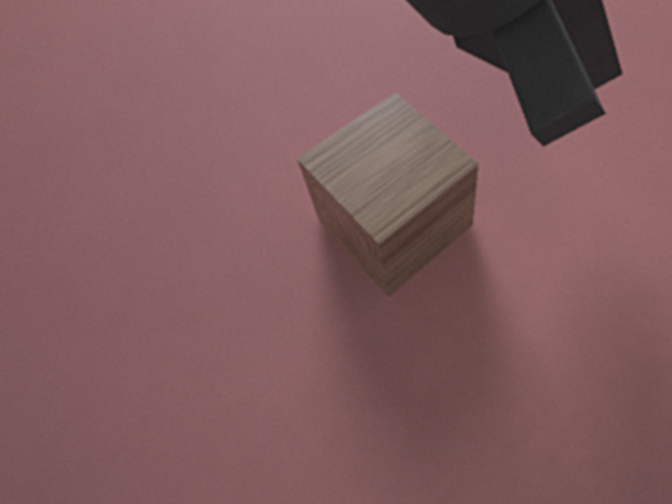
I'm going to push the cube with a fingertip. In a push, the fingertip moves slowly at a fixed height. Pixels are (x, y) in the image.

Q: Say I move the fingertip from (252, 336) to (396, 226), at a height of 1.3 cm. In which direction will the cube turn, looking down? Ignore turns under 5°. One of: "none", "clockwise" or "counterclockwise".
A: counterclockwise
